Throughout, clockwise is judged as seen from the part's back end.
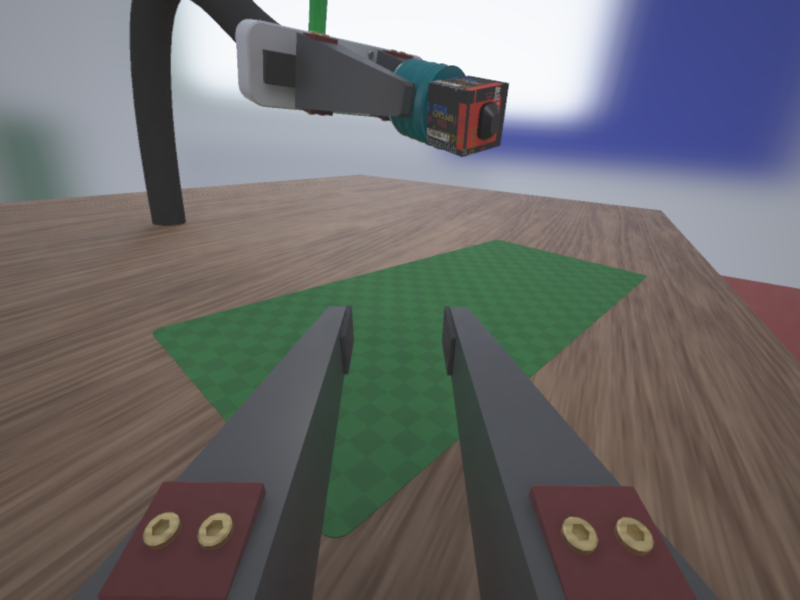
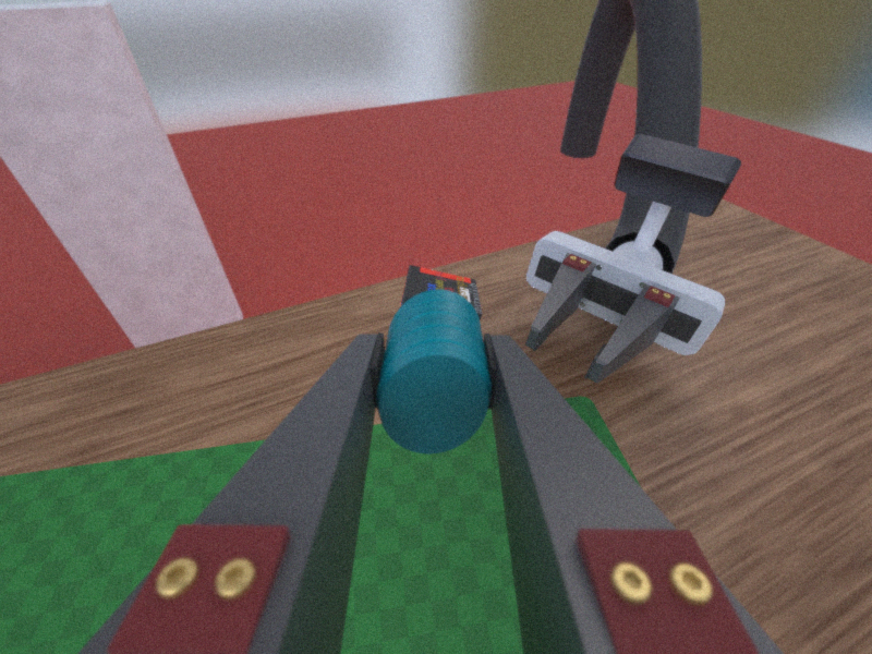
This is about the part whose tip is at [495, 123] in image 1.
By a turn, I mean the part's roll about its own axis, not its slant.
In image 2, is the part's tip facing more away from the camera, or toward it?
away

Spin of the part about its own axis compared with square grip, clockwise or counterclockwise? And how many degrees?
13° clockwise
